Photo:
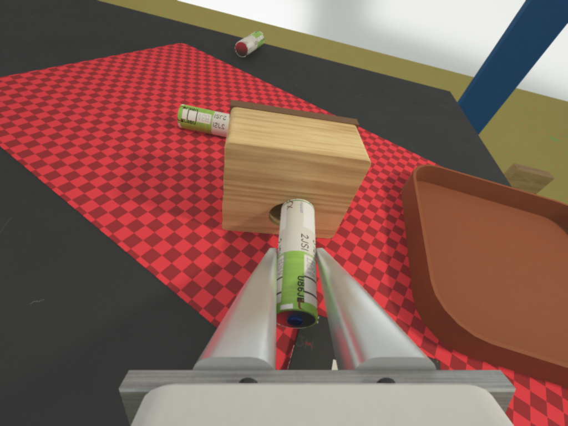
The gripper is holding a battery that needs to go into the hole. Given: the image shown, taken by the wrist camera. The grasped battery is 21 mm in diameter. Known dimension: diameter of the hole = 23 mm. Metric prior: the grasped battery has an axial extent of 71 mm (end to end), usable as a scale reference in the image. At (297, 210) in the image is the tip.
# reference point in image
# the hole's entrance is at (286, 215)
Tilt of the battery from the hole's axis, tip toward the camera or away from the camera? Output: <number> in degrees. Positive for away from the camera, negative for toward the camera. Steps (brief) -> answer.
Tip at (297, 210)
50 mm back along its center line: (295, 280)
If it were straight, that would be at (305, 282)
The difference has a component of 1.9 px toward the camera
At about 0.96 px/mm, that's 1.9 / 0.96 = 2.0 mm
Its back end leans asin(2.0 / 50) = 2° that way, so its tip points away from the camera
So: 2
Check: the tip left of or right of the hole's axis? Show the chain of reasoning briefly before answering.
Tip at (297, 210), hole at (286, 215)
Gap along the axis ≈ 2.0 mm
Pushed straight in, it lands at (297, 208)
Its miss has a component of 11.9 px right
Scale that way ≈ 1.55 px/mm
Offset = 11.9 / 1.55 = 7.7 mm
So: Right
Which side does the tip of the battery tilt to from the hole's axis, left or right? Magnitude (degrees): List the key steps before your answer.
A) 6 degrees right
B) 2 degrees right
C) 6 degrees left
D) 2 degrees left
Tip at (297, 210)
50 mm back along its center line: (295, 280)
If it were straight, that would be at (305, 282)
The difference has a component of 9.5 px left
At about 1.97 px/mm, that's 9.5 / 1.97 = 4.8 mm
Its back end leans asin(4.8 / 50) = 6° that way, so its tip points right
So: A
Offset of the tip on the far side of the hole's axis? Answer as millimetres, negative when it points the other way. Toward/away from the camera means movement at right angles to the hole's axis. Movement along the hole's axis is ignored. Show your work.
Tip at (297, 210), hole at (286, 215)
Gap along the axis ≈ 2.0 mm
Pushed straight in, it lands at (297, 208)
Its miss has a component of 6.1 px toward the camera
Scale that way ≈ 1.04 px/mm
Offset = 6.1 / 1.04 = 5.9 mm
So: -5.9
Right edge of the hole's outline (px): (303, 213)
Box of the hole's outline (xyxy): [268, 203, 303, 226]
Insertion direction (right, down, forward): [-0.04, -0.74, 0.67]
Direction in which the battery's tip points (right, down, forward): [0.06, -0.72, 0.69]
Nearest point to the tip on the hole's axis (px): (286, 217)
